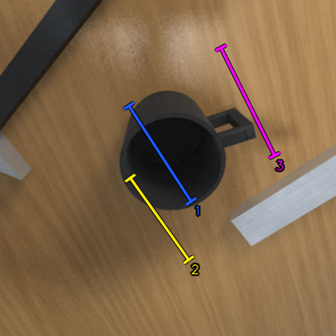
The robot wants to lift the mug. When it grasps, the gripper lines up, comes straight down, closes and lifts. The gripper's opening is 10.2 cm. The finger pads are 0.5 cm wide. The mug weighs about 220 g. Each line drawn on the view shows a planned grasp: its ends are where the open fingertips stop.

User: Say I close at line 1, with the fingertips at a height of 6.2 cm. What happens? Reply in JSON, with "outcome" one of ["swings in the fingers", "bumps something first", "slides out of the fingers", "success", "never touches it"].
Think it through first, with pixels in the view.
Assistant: Open fingertips: (128, 105) and (191, 201)
Way in: clear.
The fingers overlap it by 2.8 cm from their tips.
Width at the pads: 7.7 cm
Once gripped, the pads press on it about 10° from head-on.
Weight: about 220 g
Center of mass: (175, 139), 1.5 cm horizontally from the middle of where it's gripped
The pads can hold that.
Answer: {"outcome": "success"}
